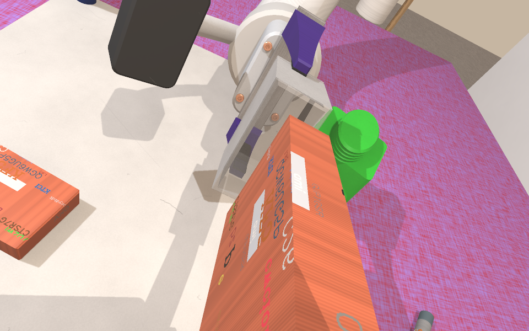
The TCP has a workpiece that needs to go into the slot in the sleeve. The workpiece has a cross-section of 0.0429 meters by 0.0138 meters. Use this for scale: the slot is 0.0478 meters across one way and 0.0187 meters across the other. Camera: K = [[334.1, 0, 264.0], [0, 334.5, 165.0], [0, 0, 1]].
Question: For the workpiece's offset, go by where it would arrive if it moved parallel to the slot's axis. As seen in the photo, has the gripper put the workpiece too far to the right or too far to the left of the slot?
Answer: It has put it too far to the right.
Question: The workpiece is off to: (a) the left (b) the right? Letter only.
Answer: b
